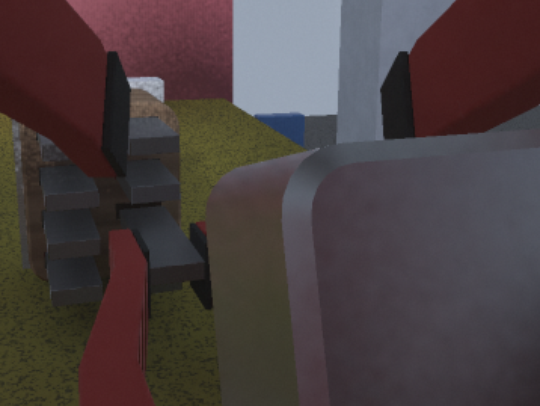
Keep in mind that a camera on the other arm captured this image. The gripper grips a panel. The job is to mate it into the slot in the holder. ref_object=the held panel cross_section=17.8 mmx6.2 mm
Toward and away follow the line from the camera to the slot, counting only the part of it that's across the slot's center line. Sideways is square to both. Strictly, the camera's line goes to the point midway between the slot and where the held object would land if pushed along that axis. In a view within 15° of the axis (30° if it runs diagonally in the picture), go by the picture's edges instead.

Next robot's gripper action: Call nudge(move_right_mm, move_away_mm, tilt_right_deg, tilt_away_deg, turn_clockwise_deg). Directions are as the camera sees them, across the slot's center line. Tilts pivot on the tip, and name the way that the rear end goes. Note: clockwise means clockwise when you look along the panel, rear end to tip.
nudge(-0.2, 0.2, 0, 0, 0)
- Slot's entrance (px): (138, 209)
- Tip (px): (142, 214)
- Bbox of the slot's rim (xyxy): [116, 199, 161, 220]
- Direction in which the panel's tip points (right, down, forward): [-0.31, -0.21, 0.93]
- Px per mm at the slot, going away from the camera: 2.3
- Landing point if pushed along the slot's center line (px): (139, 209)
